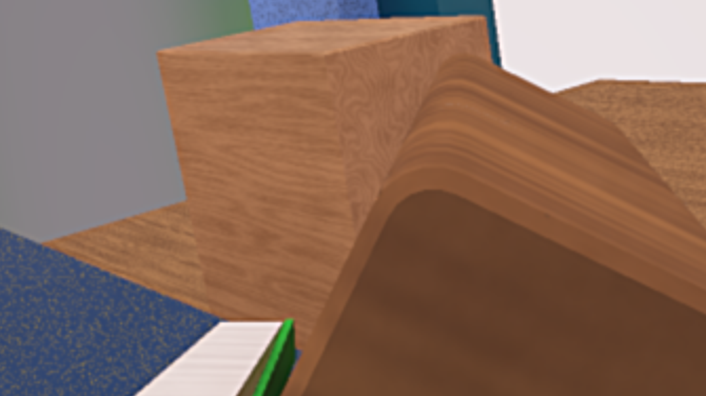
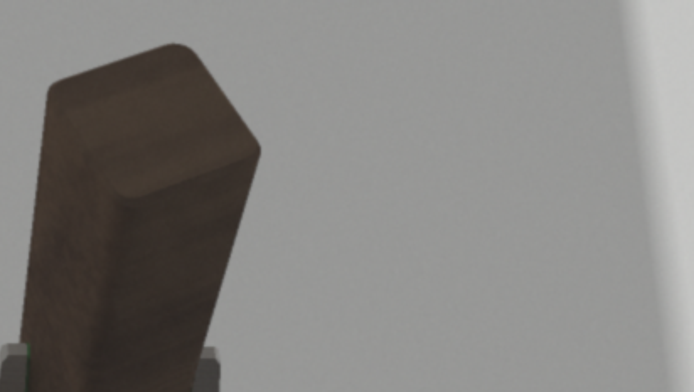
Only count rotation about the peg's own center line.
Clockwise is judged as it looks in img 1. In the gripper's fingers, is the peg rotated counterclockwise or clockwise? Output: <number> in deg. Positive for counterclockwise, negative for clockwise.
-26
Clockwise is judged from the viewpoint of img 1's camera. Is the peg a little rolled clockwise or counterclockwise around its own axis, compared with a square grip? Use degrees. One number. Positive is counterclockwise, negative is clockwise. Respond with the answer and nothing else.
-26
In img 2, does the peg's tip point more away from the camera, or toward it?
toward
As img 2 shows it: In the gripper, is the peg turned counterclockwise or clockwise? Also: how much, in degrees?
counterclockwise, 26°
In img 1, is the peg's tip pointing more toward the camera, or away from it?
away
